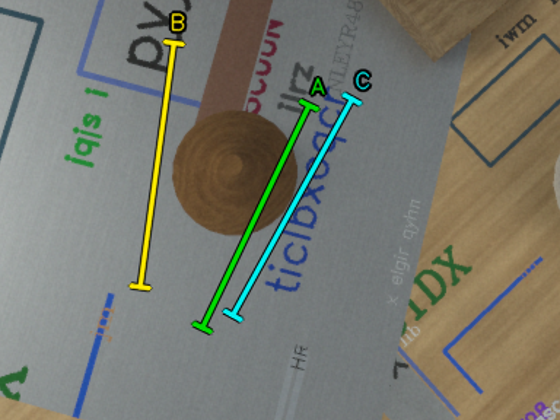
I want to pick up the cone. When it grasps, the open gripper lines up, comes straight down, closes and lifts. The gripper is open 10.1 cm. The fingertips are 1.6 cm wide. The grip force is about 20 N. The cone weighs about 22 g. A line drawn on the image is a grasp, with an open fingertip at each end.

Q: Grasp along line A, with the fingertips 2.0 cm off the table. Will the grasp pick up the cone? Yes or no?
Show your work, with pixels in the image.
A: Open fingertips: [202, 327] and [309, 105]
Way in: clear.
The fingers overlap it by 1.1 cm from their tips.
They meet a corner or a slope.
That's too steep for friction to hold.
Answer: No
